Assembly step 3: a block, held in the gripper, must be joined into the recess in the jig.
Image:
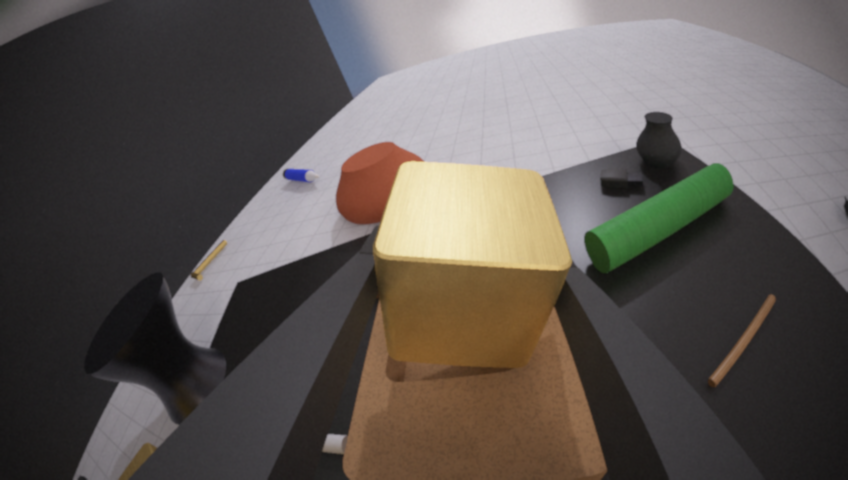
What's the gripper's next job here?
Tilt the block's top 18 degrees left and 8 degrees away from the camera, pivoting on its bottom. Shift the block 5.5 mm left and 4.6 mm away from the camera. Then guide it straight in.
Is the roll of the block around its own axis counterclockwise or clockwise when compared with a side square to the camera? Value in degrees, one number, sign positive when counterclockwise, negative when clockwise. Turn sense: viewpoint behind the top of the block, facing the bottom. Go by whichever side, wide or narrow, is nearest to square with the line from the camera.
5
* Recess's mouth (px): (452, 320)
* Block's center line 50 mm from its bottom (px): (471, 218)
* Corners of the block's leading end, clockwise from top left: (406, 262), (516, 269), (527, 367), (388, 358)
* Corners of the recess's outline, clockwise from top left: (401, 284), (511, 264), (522, 369), (382, 382)
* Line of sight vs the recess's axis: 41 degrees
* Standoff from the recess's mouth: 9.8 mm
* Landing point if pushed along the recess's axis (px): (466, 322)
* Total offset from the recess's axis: 7.2 mm
